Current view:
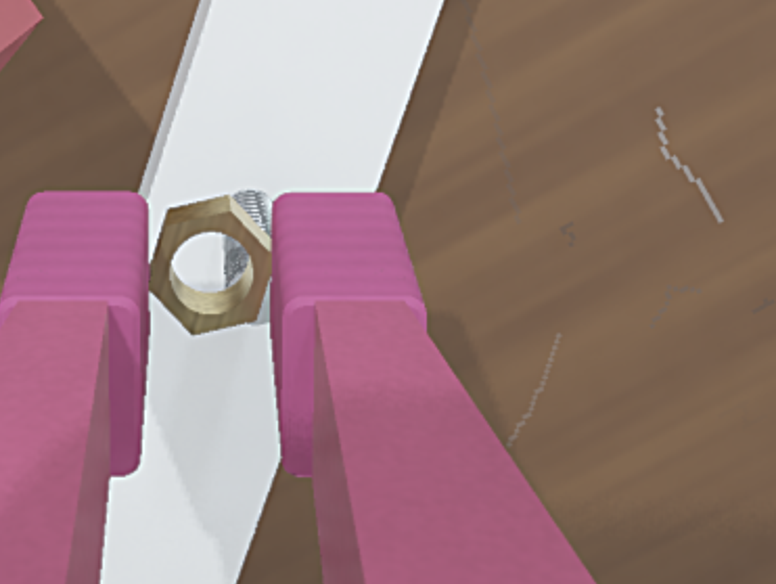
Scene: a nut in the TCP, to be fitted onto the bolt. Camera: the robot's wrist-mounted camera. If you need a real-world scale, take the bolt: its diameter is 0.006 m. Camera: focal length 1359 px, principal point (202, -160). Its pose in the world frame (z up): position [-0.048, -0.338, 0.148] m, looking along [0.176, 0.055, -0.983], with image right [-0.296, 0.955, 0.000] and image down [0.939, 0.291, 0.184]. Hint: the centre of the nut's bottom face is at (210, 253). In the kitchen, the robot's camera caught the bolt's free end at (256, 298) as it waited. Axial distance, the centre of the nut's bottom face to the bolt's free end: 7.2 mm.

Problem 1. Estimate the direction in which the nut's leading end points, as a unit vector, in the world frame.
[0.15, 0.02, -0.99]
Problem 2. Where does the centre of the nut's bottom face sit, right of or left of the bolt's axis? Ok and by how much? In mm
left, 4.0 mm
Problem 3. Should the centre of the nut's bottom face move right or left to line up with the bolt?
right
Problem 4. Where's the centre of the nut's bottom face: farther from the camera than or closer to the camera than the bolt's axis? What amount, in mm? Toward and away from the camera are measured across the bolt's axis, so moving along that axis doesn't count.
closer, 8.5 mm
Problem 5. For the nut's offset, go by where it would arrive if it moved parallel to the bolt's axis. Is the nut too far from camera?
No
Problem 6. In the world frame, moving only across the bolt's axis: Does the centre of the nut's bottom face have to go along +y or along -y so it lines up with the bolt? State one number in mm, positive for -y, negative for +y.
-6.6
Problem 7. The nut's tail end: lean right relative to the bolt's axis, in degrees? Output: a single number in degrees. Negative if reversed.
2
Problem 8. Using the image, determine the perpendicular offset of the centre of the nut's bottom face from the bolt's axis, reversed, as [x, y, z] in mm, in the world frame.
[6.6, 6.6, 0.0]
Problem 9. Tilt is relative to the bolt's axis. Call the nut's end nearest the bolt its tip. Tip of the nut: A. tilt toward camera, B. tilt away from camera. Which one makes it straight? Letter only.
A
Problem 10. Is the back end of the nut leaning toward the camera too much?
Yes
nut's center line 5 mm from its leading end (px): (211, 273)
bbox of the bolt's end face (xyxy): [225, 269, 286, 326]
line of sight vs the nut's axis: 19 degrees
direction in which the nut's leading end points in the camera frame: [-0.02, -0.03, 1.00]
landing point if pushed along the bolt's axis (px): (209, 215)
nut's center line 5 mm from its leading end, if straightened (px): (210, 281)
